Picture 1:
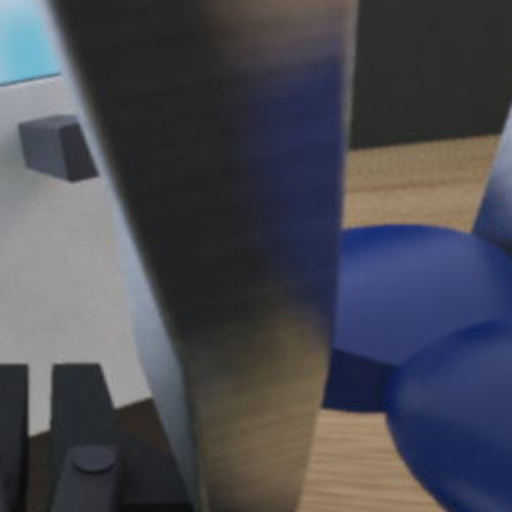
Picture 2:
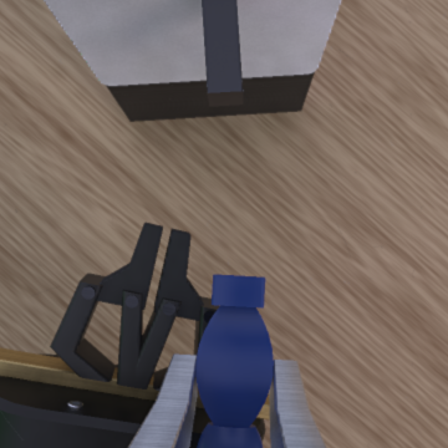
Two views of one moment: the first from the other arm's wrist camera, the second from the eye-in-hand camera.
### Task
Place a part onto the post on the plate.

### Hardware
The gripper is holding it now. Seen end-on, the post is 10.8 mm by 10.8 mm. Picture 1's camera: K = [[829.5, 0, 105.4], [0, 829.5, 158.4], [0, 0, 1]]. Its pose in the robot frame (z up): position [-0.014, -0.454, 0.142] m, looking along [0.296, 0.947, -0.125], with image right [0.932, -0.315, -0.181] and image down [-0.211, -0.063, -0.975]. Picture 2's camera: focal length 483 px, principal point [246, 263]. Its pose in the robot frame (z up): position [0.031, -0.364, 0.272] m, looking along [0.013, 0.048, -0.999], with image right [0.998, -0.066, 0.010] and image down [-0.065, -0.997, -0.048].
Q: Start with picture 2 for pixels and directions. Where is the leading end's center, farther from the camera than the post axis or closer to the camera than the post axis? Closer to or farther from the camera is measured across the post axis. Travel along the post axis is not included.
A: farther
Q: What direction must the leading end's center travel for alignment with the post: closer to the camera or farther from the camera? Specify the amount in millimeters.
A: 9.7 mm closer
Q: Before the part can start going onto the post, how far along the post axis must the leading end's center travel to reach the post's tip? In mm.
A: 55.1 mm
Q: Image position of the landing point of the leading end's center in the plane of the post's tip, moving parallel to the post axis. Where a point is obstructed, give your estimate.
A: [229, 110]
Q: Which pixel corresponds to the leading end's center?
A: [240, 276]
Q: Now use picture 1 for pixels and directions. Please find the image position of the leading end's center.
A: [240, 246]
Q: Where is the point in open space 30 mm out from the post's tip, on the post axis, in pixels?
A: [148, 160]
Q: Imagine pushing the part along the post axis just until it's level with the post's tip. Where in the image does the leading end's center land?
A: [104, 198]
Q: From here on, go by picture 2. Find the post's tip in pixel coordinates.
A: [225, 99]
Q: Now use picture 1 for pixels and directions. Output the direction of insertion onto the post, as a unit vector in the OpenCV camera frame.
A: [-0.32, -0.06, 0.95]
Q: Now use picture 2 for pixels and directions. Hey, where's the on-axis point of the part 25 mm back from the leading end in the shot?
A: [235, 353]
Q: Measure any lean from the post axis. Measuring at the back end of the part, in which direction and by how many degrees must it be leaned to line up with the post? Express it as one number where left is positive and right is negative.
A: -7°
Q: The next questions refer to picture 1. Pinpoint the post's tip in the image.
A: [90, 149]
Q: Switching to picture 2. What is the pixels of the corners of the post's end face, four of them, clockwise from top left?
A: [207, 93], [243, 91], [243, 104], [209, 106]
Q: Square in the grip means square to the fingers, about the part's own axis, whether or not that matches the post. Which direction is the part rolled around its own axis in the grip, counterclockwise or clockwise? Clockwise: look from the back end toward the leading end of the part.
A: counterclockwise
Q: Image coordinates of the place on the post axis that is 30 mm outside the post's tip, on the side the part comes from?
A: [231, 194]
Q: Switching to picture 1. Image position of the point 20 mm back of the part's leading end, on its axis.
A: [310, 281]
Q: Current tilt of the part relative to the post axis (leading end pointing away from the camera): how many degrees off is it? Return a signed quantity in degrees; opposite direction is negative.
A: 6
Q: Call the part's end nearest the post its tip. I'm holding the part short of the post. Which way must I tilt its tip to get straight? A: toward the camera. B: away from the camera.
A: A
